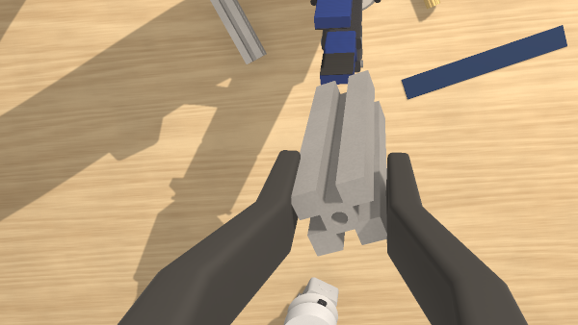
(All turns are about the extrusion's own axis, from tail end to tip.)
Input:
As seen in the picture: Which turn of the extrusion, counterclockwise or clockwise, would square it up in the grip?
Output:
Clockwise
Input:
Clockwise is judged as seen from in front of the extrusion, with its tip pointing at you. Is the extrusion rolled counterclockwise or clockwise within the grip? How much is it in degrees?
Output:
Clockwise, 20°
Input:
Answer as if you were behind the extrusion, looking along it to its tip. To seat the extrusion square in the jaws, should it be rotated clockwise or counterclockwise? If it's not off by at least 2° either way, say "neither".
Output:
Clockwise
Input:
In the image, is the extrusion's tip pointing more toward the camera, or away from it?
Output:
Away
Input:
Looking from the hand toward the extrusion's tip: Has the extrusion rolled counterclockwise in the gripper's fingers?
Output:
Yes
